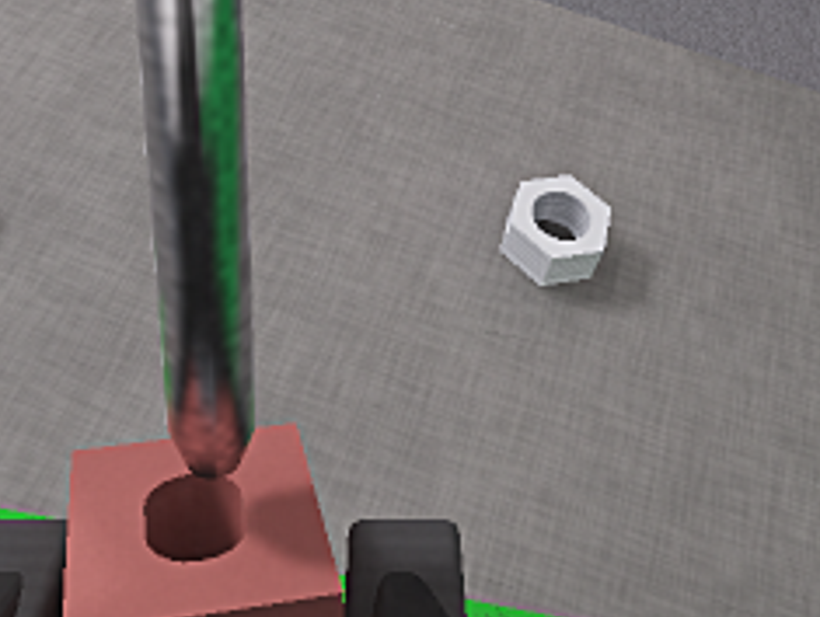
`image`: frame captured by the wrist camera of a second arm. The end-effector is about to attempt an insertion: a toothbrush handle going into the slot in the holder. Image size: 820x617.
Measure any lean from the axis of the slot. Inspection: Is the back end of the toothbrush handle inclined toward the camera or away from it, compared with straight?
The back end is inclined 4° toward the camera.
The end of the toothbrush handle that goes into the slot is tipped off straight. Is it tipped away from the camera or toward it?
away
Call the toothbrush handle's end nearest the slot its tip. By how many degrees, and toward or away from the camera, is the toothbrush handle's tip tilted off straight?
4 degrees, away from the camera.
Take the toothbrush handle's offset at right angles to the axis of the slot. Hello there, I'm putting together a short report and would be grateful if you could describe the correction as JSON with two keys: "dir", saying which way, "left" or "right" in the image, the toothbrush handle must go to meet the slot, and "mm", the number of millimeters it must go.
{"dir": "left", "mm": 2}
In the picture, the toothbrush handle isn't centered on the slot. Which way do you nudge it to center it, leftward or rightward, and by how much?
Leftward, 2 mm
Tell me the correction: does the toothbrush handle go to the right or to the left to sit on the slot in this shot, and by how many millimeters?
To the left, 2 millimeters
